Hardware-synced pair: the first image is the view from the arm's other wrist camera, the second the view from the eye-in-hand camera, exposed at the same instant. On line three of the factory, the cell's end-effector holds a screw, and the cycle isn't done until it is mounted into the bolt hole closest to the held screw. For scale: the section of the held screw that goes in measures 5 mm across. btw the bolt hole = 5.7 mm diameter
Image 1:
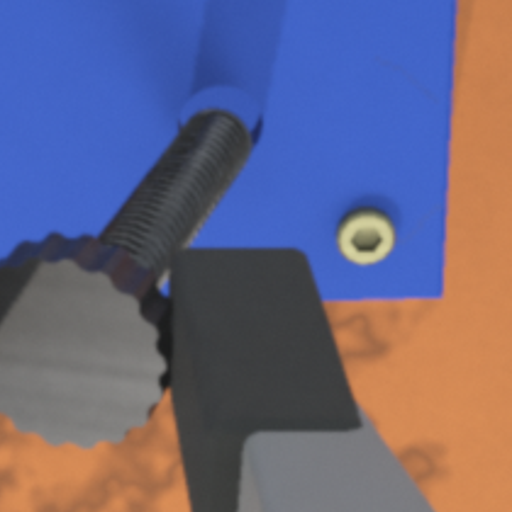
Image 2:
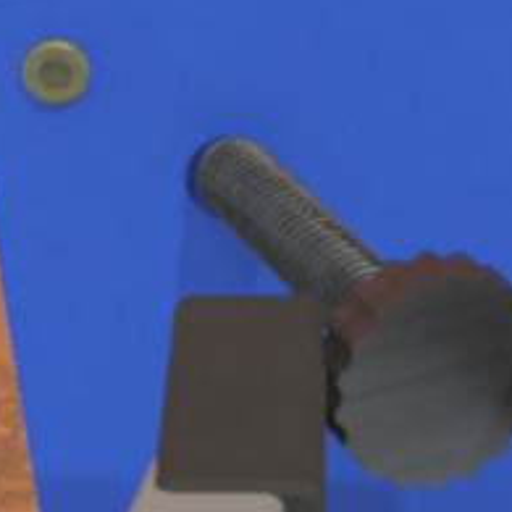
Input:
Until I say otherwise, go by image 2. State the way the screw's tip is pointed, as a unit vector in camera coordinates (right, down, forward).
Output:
[-0.38, -0.45, 0.81]
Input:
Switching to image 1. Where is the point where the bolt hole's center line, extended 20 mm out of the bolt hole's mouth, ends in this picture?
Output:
[229, 259]
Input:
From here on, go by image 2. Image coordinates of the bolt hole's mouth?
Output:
[230, 178]
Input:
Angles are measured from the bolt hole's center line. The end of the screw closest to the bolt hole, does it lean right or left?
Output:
It leans left.
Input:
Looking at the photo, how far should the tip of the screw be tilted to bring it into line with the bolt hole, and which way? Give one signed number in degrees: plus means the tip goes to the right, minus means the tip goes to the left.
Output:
18°
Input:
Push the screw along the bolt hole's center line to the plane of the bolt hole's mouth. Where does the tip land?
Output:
[231, 166]
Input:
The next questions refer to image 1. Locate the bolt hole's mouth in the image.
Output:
[220, 125]
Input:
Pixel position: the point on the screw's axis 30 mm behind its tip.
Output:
[64, 349]
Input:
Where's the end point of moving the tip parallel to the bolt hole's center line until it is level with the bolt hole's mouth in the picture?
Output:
[217, 135]
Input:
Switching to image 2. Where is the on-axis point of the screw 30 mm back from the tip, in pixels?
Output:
[439, 378]
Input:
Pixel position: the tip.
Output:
[232, 172]
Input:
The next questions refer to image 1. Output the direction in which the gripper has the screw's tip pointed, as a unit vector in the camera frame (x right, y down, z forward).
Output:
[0.38, -0.48, 0.79]
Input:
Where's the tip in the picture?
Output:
[218, 140]
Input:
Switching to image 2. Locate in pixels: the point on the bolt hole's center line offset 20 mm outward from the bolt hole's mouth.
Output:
[247, 322]
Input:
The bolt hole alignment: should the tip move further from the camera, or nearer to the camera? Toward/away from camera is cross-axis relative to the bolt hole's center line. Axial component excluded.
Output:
further
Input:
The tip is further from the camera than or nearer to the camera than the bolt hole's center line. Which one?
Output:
nearer
